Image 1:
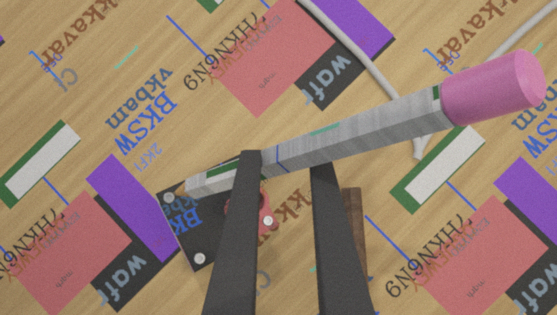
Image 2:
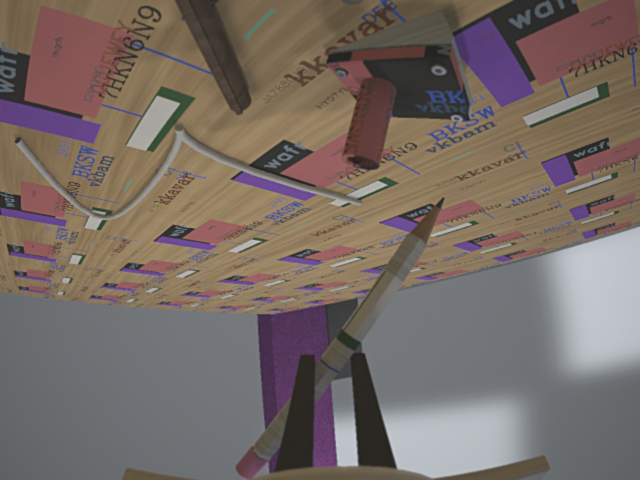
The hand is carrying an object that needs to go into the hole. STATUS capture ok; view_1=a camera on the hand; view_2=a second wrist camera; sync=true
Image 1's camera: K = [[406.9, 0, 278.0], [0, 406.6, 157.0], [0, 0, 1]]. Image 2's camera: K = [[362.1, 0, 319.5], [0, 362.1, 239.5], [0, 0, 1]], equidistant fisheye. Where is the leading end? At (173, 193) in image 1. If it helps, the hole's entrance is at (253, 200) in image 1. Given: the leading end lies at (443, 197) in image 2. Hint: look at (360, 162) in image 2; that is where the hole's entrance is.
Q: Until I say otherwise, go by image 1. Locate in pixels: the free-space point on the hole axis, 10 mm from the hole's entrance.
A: (258, 198)
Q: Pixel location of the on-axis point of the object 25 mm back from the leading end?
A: (198, 185)
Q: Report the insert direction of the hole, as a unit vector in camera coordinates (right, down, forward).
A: [-0.28, 0.23, 0.93]
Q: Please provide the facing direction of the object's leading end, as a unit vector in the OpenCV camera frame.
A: [-0.60, 0.20, 0.77]
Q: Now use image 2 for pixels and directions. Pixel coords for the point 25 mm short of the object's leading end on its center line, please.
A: (412, 246)
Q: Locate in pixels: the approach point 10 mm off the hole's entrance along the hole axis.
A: (354, 184)
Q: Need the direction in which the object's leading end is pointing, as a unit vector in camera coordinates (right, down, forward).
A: [0.58, -0.82, 0.06]
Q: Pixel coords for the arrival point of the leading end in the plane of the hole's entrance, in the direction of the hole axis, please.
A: (445, 186)
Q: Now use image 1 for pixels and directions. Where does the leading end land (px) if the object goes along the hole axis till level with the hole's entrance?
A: (173, 195)
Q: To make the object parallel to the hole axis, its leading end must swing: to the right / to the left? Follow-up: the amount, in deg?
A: 21 degrees right
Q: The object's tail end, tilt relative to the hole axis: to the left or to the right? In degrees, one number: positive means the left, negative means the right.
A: -21
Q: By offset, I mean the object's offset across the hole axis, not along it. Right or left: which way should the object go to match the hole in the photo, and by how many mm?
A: Right, 38.0 mm
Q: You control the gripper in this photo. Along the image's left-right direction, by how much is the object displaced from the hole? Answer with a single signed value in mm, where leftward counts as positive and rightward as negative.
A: +38.0 mm
